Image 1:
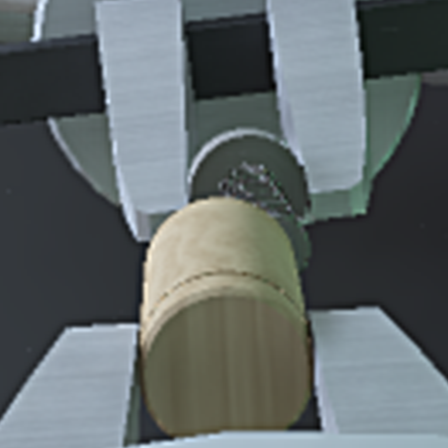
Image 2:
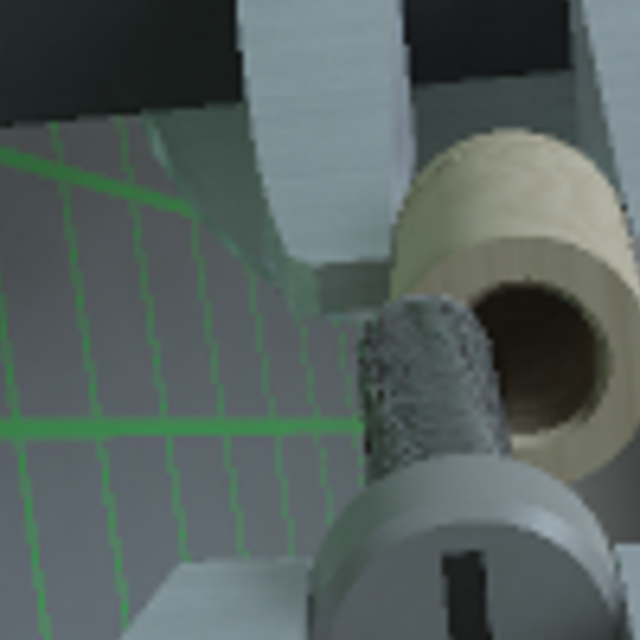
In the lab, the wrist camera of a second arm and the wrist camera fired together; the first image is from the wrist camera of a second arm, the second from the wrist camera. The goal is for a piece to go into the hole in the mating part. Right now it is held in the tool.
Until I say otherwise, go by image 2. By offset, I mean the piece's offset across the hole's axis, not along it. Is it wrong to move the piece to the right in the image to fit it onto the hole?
No

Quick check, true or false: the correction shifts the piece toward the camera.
False

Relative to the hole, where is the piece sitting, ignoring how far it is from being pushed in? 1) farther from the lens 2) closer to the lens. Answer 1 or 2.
2

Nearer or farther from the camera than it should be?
nearer

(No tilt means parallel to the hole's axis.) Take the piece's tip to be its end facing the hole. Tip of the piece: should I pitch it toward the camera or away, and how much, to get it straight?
Away, 6°

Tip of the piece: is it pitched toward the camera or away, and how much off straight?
Toward, 6°

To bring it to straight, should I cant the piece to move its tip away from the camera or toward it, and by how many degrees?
Tip away from the camera, 6°

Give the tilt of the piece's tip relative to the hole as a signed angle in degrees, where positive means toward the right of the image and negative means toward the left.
-4°

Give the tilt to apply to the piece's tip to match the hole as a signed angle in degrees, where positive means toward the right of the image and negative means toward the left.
+4°

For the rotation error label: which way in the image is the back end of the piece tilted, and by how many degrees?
Right, 4°
